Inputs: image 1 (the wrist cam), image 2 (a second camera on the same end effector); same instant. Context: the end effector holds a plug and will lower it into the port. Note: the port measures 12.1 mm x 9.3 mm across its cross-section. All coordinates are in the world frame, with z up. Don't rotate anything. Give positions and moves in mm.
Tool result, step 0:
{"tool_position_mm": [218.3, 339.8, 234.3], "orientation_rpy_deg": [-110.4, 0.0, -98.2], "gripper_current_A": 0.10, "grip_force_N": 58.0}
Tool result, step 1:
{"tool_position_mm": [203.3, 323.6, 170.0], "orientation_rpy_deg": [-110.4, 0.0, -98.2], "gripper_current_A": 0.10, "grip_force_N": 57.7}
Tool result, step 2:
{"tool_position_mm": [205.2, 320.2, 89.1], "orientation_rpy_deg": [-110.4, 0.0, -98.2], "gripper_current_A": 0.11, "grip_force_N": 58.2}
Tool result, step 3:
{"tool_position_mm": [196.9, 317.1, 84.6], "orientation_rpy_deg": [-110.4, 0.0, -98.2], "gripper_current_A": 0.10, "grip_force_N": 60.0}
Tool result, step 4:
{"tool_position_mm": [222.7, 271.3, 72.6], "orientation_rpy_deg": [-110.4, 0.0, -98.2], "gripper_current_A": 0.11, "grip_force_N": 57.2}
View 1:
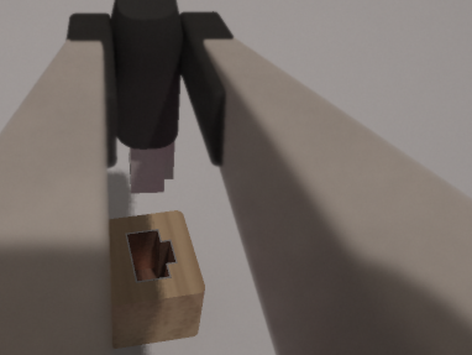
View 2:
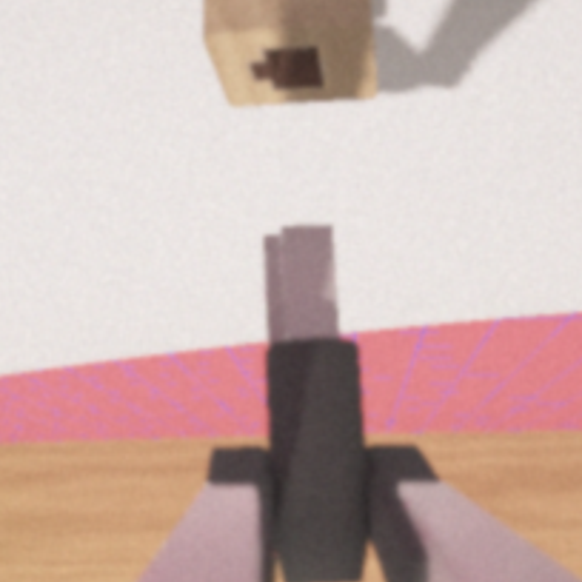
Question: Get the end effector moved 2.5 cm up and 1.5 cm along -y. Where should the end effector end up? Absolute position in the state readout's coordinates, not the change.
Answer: [222.7, 256.3, 97.6]

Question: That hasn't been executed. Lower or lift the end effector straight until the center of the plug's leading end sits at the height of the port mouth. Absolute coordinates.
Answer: [222.7, 271.3, 49.9]
